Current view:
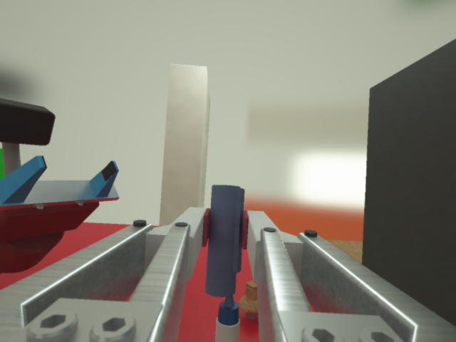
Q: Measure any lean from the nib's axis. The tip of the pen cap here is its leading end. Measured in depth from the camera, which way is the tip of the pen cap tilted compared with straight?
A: Toward the camera

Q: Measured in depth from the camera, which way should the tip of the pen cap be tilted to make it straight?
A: Away from the camera

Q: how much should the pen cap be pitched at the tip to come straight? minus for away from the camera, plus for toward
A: -7°

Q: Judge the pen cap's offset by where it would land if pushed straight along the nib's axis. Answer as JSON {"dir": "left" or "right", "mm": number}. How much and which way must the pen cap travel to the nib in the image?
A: {"dir": "right", "mm": 5.1}

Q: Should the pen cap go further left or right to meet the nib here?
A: right
